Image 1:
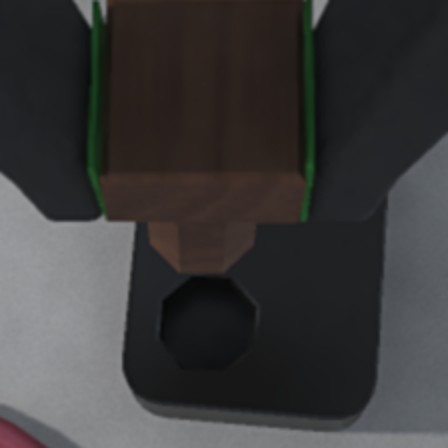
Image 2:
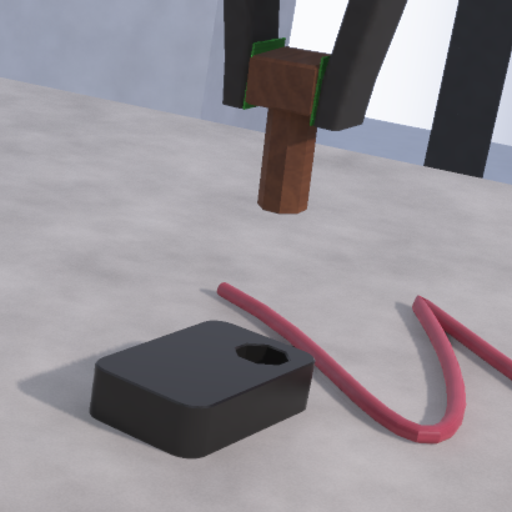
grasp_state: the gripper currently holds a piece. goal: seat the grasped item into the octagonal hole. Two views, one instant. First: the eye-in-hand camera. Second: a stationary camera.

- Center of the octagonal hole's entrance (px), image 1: (207, 322)
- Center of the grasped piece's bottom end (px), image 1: (201, 224)
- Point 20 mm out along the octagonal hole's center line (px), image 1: (204, 299)
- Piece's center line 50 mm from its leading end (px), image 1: (203, 93)
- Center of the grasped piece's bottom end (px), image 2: (281, 207)
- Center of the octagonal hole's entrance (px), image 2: (262, 353)
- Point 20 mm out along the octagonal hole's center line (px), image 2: (271, 302)
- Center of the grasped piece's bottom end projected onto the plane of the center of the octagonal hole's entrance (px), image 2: (255, 356)
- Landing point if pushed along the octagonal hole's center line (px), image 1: (210, 302)
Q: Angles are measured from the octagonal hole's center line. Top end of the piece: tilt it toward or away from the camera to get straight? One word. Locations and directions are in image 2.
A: away
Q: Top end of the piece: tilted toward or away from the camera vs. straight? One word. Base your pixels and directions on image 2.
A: toward
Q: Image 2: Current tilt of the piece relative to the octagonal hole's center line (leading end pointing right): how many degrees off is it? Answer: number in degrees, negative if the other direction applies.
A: 3
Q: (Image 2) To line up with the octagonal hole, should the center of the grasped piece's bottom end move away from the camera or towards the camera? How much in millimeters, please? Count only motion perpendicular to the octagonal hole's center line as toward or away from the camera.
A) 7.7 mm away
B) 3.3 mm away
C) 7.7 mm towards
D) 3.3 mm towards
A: B
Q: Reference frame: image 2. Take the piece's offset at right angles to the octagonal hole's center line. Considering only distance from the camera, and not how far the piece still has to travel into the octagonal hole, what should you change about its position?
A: Move it farther from the camera
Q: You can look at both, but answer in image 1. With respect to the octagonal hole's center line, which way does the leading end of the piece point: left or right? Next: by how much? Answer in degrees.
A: Left, 2°
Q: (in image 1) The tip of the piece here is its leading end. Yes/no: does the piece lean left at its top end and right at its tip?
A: no
